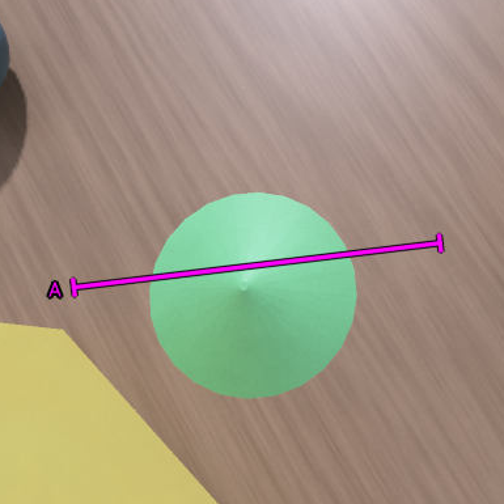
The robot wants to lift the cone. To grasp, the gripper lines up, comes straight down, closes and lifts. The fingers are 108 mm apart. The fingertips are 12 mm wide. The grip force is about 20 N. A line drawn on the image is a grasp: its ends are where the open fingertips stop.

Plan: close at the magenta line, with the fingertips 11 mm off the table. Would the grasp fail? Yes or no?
Yes
